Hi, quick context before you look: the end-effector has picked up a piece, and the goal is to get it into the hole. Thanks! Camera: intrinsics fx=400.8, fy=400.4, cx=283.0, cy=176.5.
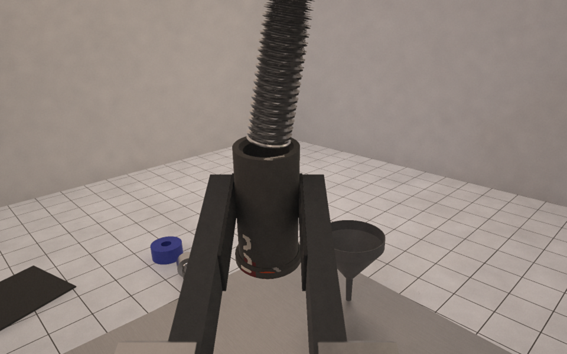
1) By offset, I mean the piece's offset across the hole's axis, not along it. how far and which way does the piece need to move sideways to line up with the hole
0.8 mm left
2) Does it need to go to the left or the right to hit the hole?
left
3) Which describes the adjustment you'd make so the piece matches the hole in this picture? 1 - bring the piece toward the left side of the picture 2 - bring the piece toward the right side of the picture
1
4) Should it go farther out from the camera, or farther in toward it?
Farther in toward the camera, 1.5 mm.
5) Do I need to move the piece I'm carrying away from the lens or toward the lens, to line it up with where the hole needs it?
I need to move it toward the lens.
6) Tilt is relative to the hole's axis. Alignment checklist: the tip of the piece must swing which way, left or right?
right
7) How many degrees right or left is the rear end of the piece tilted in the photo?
9° right.
